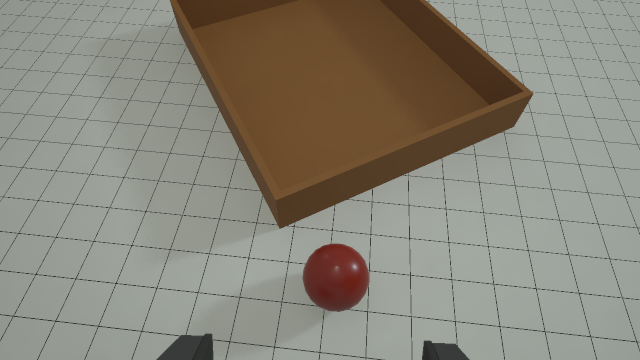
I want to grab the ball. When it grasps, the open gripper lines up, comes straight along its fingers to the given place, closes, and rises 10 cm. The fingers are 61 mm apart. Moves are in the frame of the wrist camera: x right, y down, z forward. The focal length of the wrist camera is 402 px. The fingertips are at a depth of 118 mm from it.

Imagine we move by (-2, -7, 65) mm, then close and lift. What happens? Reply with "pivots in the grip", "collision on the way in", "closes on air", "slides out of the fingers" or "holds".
holds
